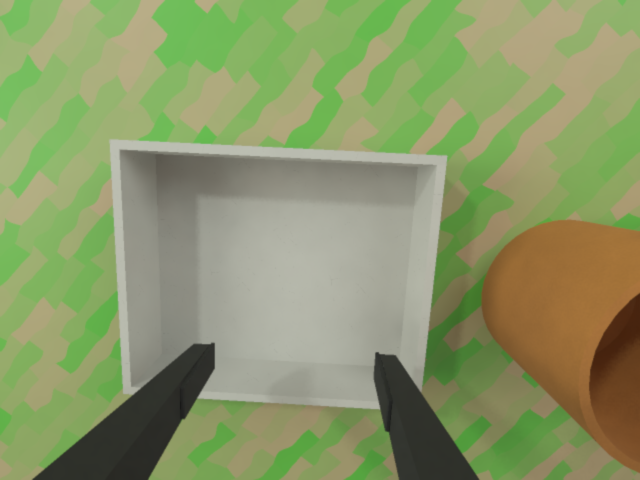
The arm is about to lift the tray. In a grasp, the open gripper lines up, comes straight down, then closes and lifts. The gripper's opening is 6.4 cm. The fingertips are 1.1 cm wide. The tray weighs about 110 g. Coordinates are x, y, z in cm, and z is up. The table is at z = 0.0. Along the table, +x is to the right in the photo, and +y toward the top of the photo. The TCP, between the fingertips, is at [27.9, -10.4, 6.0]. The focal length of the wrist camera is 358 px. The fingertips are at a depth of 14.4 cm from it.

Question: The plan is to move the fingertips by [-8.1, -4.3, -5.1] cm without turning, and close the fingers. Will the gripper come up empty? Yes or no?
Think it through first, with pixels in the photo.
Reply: Open fingertips: [105, 379] and [217, 385]
Their height above the table: 0.9 cm
Way in: clear.
Between the pads: nothing. They close 0.4 cm to the side of it.
Answer: Yes

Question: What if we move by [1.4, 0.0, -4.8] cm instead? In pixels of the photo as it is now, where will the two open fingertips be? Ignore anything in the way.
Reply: [269, 310] and [388, 317]

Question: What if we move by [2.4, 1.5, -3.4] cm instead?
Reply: [284, 293] and [415, 300]

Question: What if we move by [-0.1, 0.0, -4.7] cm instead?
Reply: [241, 311] and [361, 318]
